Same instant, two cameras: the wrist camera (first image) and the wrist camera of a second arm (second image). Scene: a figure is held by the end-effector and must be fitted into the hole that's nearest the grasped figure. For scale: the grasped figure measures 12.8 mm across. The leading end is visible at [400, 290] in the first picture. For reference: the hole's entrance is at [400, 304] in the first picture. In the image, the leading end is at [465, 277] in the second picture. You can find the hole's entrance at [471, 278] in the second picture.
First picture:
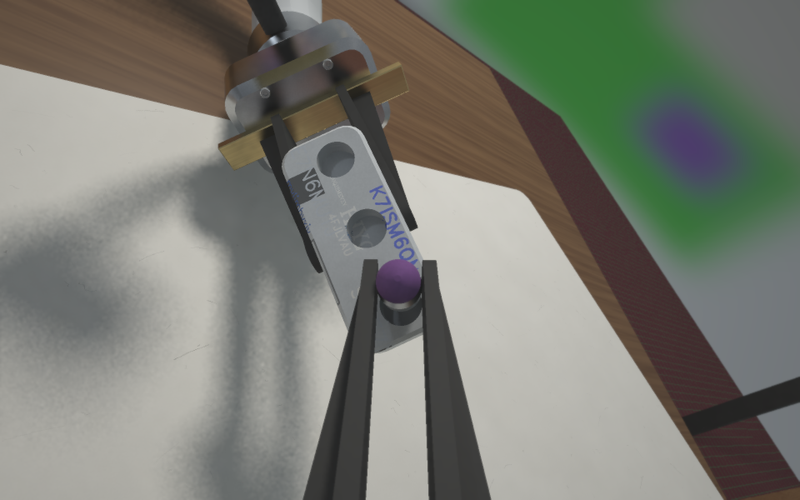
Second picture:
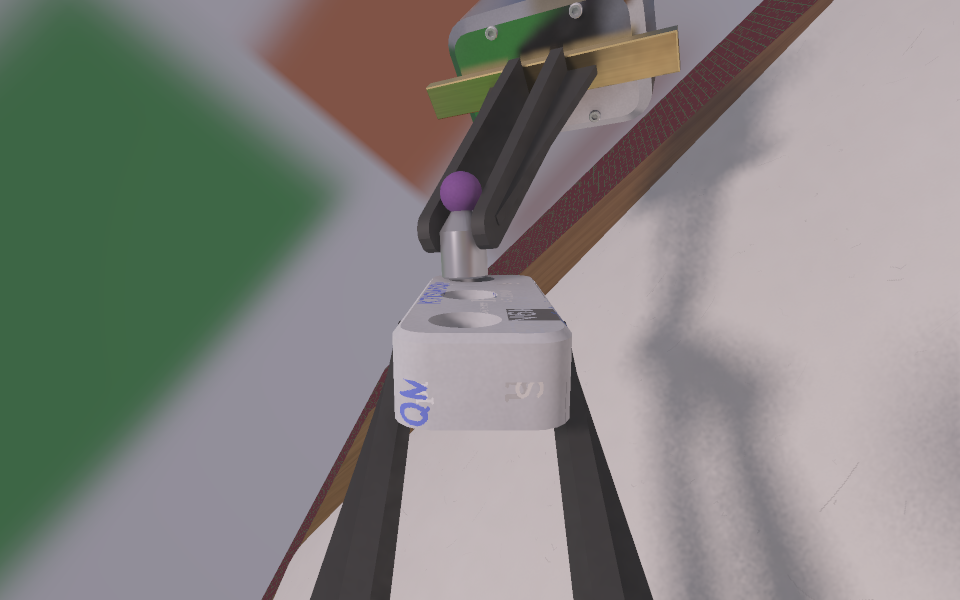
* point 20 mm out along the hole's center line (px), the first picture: [393, 295]
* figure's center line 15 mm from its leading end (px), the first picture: [399, 285]
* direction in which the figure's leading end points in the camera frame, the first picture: [0.03, 0.20, 0.98]
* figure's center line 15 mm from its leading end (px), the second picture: [462, 222]
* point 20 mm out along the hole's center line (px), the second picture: [471, 207]
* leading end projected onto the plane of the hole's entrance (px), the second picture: [465, 280]
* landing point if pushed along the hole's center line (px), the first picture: [401, 291]
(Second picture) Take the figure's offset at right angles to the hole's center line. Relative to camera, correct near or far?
Far
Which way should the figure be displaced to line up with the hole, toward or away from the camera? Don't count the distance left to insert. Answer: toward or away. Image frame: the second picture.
away
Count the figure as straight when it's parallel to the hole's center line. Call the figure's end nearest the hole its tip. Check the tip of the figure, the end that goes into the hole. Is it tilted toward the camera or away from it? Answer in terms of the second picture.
Toward the camera
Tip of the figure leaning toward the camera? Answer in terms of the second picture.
Yes
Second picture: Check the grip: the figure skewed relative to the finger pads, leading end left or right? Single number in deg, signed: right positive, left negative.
-2
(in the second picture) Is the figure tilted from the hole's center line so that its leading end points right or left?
right
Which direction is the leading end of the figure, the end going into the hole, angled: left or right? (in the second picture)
right
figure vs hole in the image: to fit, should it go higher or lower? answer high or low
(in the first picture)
low
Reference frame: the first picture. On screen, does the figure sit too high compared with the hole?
Yes
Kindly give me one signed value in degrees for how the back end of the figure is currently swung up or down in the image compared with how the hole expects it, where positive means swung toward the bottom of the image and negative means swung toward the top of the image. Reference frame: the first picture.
+2°
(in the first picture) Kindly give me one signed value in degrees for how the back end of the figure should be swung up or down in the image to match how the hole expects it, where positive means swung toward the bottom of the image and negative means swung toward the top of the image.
-2°
